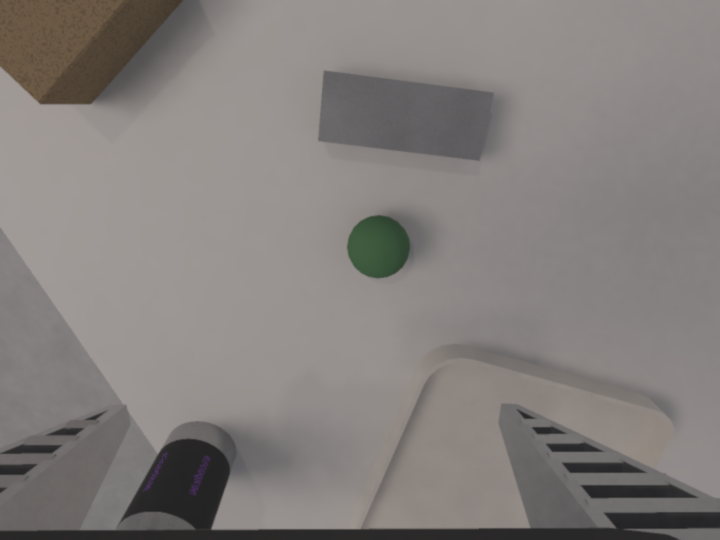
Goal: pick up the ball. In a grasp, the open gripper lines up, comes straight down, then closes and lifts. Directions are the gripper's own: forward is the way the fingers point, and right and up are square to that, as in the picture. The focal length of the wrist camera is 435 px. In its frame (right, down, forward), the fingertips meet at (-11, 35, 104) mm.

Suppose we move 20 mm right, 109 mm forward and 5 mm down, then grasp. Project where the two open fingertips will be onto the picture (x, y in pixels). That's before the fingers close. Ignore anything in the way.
(284, 270) and (469, 270)

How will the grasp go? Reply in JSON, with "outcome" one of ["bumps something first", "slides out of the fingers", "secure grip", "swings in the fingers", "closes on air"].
{"outcome": "slides out of the fingers"}
